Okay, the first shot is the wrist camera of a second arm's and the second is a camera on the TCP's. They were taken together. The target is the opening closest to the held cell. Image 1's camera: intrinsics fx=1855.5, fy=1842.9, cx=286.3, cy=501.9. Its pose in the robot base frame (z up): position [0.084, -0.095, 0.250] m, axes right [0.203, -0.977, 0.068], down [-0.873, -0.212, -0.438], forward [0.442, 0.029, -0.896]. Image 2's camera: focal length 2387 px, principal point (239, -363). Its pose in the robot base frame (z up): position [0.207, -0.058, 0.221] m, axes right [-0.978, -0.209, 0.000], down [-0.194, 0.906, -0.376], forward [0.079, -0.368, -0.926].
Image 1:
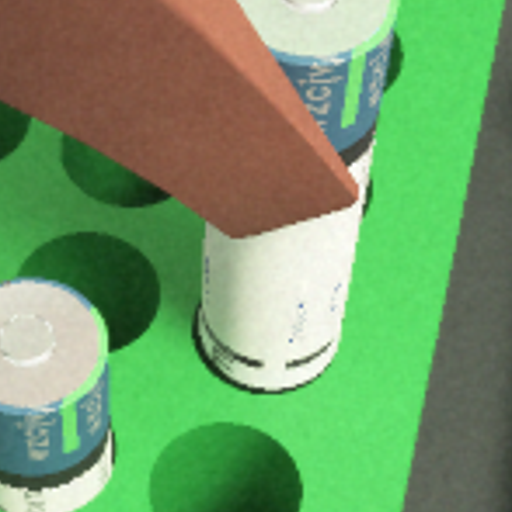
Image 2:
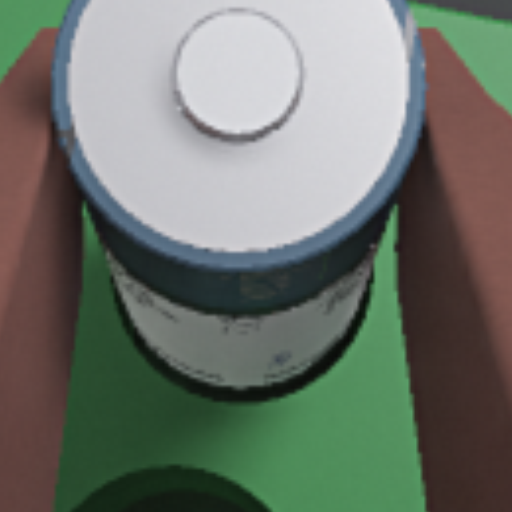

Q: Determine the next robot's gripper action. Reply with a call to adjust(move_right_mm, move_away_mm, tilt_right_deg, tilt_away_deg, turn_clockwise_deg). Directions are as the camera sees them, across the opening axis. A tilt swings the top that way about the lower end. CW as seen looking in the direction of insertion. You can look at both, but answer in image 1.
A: adjust(-0.5, -0.1, 0, 0, 0)

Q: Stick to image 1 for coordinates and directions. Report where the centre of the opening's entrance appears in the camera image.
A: (265, 331)

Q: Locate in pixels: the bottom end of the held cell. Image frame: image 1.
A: (269, 330)

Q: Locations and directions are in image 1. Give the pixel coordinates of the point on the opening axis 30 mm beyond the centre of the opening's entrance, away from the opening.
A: (280, 198)

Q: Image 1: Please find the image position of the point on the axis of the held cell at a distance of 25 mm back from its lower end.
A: (282, 220)

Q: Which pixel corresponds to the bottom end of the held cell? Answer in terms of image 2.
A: (241, 258)

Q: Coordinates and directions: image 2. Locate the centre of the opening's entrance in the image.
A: (242, 266)

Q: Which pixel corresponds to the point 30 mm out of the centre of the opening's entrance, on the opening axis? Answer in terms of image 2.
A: (242, 201)

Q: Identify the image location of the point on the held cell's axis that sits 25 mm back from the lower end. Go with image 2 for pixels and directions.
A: (240, 205)

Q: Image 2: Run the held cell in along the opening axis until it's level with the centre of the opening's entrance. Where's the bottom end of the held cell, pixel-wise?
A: (241, 258)

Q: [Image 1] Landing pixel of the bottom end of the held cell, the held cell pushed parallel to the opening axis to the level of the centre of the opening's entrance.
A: (269, 330)

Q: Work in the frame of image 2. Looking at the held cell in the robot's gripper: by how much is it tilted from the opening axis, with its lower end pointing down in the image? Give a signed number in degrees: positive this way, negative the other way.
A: 0
